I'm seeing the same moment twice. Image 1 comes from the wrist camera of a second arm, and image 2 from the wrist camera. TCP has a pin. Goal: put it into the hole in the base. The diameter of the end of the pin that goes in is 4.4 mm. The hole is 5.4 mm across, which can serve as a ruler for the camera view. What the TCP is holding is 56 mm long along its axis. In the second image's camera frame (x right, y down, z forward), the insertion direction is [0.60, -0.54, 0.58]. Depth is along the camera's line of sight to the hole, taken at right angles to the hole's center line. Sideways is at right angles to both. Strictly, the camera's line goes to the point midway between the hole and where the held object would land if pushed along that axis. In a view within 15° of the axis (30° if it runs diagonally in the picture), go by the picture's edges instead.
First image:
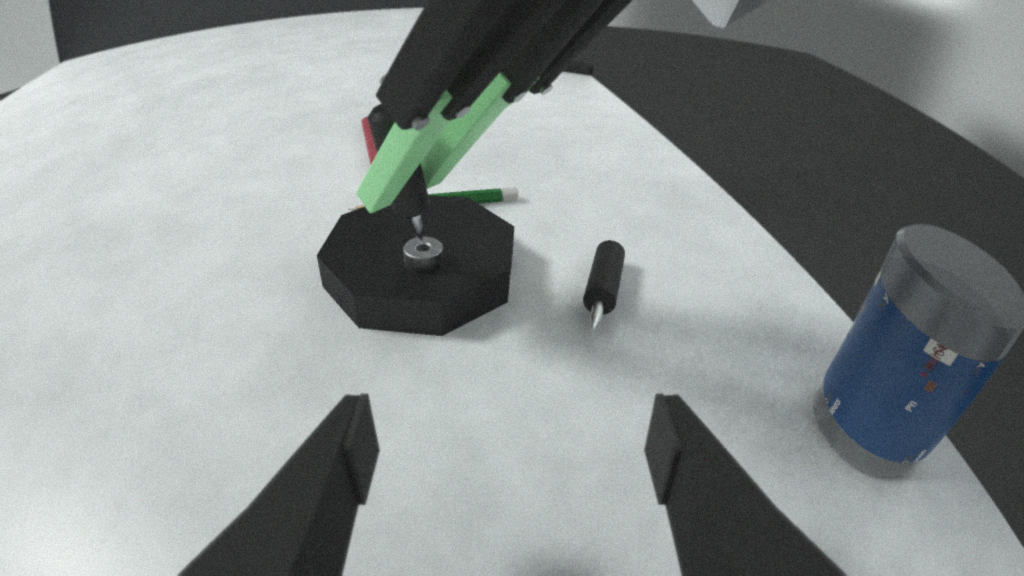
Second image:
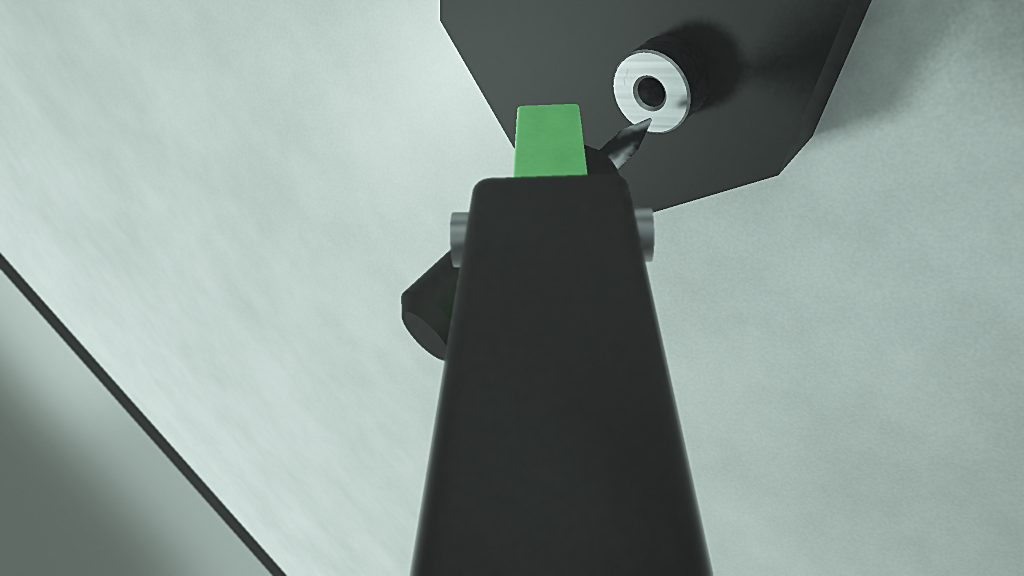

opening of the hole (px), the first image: [423, 246]
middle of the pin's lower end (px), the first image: [422, 243]
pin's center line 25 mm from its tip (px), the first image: [406, 187]
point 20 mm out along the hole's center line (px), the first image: [421, 200]
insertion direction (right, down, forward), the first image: [-0.06, 0.79, 0.61]
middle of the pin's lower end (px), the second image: [650, 119]
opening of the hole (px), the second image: [649, 93]
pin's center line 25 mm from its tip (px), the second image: [560, 206]
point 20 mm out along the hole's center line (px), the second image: [586, 143]
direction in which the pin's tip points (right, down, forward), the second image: [0.64, -0.64, 0.42]
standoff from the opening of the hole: 4 mm
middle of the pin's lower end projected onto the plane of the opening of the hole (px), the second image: [660, 110]
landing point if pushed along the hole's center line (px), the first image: [422, 251]
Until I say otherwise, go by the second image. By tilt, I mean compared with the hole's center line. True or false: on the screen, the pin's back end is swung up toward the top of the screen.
False
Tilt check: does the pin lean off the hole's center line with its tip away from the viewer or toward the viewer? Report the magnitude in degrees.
10 degrees toward
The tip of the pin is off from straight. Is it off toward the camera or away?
toward
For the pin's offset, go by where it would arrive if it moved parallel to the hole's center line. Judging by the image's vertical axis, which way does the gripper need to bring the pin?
Up
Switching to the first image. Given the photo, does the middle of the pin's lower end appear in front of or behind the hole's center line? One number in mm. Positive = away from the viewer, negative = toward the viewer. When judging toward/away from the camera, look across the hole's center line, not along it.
-4
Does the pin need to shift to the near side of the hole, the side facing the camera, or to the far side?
far
